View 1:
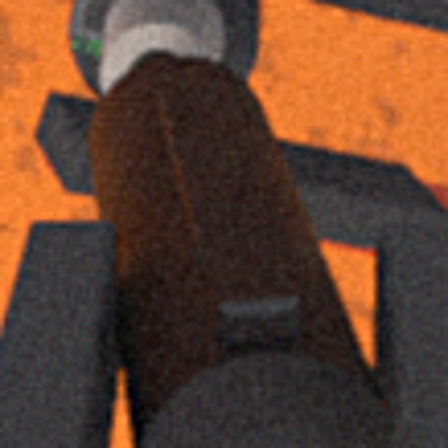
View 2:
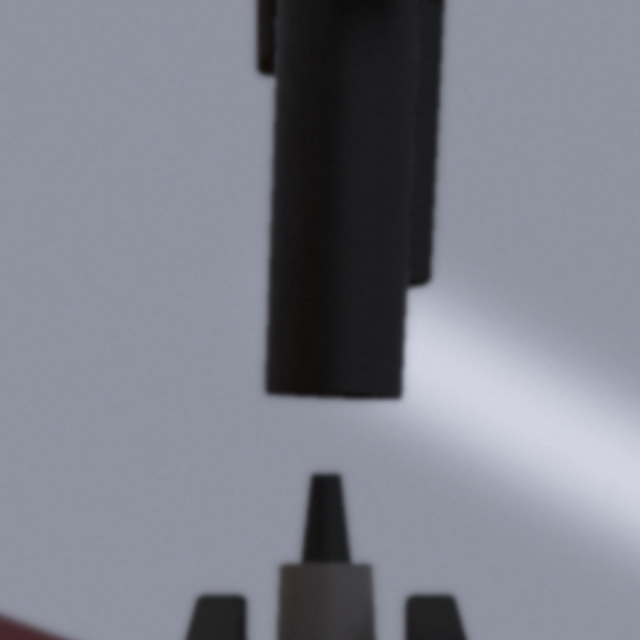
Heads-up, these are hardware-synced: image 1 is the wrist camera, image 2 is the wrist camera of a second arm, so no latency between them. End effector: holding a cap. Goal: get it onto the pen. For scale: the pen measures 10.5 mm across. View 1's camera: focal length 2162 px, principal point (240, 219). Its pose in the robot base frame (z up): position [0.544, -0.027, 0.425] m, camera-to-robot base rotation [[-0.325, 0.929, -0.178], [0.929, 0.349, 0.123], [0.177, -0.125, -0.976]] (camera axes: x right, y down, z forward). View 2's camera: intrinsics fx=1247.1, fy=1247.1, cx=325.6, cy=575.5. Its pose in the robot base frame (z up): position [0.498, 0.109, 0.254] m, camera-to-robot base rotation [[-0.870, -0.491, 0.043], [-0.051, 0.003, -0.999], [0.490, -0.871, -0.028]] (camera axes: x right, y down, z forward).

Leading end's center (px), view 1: (179, 140)
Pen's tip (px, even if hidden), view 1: (153, 110)
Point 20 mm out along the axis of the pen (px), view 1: (141, 195)
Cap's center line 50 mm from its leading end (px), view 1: (255, 422)
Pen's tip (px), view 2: (326, 474)
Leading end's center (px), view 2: (333, 397)
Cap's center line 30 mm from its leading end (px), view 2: (346, 81)
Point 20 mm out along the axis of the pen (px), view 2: (326, 274)
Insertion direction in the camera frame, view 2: [0.00, 1.00, 0.00]
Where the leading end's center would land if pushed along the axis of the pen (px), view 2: (333, 472)
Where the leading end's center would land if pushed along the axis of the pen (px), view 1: (182, 111)

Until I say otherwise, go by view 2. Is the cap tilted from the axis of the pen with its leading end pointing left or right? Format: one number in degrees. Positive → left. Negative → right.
2

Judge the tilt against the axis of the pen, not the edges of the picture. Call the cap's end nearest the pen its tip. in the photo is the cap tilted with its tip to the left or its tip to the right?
left

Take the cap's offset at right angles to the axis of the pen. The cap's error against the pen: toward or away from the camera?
Toward

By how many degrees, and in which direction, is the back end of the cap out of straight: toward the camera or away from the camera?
6°, toward the camera

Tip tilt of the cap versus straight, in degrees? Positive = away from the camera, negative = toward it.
+6°

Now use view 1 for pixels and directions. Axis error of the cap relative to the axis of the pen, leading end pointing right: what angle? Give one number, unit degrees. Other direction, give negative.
-6

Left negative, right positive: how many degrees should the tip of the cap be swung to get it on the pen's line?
6°

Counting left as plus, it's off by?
-2.3 mm

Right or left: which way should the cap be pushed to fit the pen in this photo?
It should be pushed to the left.
